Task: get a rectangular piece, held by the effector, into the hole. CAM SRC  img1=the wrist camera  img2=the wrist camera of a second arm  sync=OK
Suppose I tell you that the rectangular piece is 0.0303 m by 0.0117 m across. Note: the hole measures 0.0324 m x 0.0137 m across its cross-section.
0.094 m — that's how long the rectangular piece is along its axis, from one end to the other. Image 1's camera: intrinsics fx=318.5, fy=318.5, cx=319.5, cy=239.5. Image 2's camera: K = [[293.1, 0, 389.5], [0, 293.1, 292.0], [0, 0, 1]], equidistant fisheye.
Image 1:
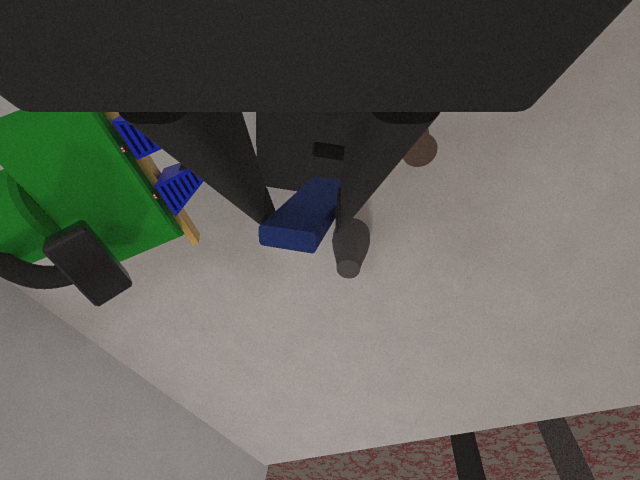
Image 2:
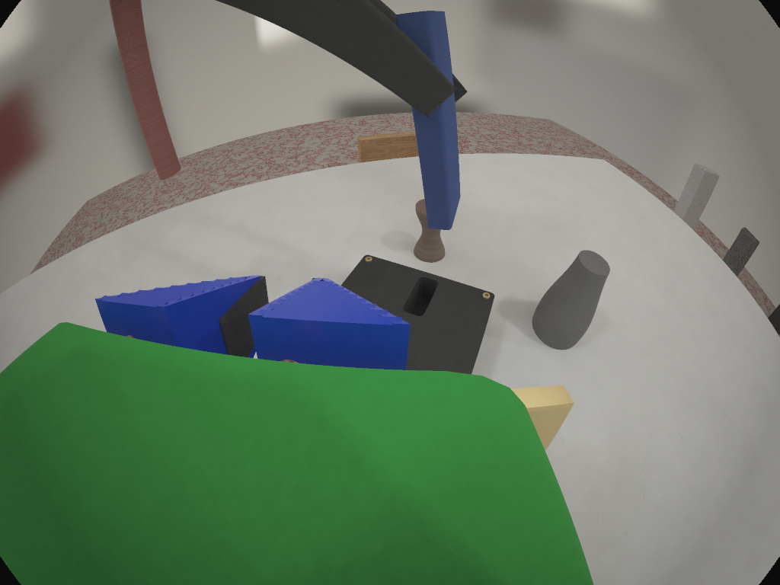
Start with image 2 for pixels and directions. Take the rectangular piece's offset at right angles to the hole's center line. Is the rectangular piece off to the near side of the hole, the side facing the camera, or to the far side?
far

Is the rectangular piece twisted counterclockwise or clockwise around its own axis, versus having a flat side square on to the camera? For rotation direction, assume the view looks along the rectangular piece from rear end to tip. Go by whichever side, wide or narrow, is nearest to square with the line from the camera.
Clockwise

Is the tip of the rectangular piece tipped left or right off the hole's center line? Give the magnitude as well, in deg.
8° right

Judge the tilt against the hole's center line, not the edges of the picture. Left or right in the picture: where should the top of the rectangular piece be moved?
Right

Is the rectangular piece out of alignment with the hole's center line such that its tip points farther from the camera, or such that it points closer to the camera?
Farther

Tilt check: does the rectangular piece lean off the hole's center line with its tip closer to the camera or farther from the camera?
Farther

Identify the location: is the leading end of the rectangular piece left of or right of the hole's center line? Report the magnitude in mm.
8.1 mm right

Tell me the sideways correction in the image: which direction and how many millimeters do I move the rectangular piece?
Left, 8.1 mm

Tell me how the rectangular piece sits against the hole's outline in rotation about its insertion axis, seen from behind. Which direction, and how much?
Counterclockwise, 5 degrees

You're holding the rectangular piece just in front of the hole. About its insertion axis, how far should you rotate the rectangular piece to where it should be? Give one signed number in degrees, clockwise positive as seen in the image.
+5°
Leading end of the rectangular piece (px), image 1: (330, 186)
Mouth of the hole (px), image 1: (330, 151)
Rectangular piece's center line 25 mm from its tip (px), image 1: (322, 196)
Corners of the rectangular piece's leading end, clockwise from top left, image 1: (311, 176), (351, 180), (350, 196), (311, 191)
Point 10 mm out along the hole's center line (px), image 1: (328, 155)
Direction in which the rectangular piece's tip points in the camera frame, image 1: [0.26, -0.43, 0.87]
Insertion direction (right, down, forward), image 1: [0.13, -0.55, 0.82]
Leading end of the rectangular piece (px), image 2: (445, 210)
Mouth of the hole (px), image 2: (421, 295)
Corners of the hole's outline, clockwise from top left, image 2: (420, 275), (439, 281), (422, 317), (401, 310)
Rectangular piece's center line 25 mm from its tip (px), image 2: (441, 167)
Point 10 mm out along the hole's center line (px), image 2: (422, 284)
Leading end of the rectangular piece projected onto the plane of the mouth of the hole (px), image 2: (434, 290)
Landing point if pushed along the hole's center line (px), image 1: (337, 159)

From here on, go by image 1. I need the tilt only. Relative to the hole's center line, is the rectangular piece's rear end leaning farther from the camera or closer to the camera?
Closer

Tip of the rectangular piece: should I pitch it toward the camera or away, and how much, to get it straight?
Toward, 5°
